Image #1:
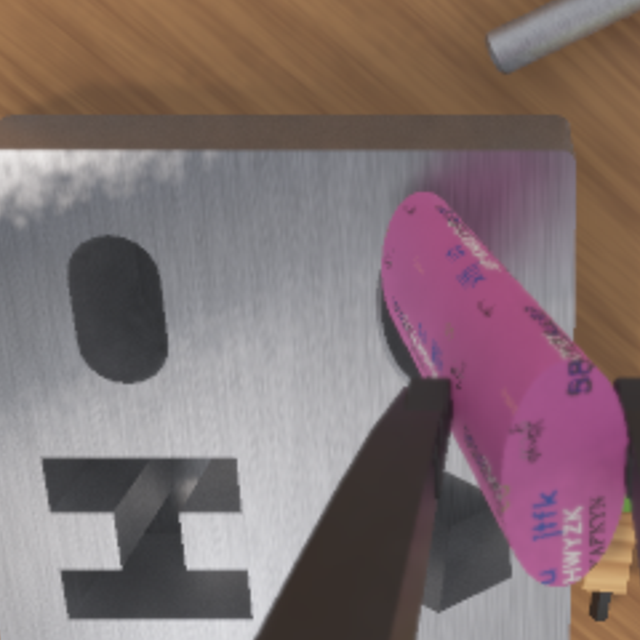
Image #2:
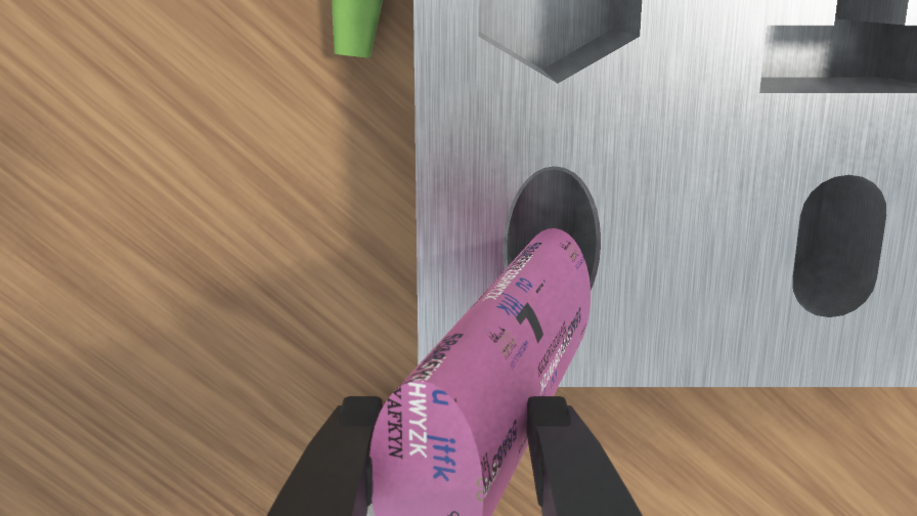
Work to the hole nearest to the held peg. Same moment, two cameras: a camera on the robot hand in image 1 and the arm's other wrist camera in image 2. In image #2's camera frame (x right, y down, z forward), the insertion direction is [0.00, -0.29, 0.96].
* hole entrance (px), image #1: (428,311)
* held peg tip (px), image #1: (424,269)
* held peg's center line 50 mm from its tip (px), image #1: (489,364)
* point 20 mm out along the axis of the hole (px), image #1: (418,349)
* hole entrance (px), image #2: (551,247)
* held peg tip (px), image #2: (552,298)
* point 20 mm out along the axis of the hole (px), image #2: (561,274)
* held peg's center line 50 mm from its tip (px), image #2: (493,384)
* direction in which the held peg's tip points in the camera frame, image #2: [0.33, -0.28, 0.90]
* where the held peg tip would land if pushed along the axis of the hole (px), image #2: (550,292)
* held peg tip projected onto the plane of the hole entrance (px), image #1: (426,263)

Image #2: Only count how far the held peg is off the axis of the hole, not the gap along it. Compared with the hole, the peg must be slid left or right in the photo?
Right

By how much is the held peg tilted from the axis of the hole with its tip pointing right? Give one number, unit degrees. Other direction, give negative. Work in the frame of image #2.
18

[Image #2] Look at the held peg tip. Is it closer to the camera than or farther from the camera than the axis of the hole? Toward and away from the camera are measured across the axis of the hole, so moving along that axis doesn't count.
farther

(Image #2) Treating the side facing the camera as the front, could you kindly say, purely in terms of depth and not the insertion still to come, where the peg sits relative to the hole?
Behind it

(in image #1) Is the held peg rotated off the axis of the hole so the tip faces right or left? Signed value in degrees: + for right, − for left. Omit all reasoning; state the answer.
-18
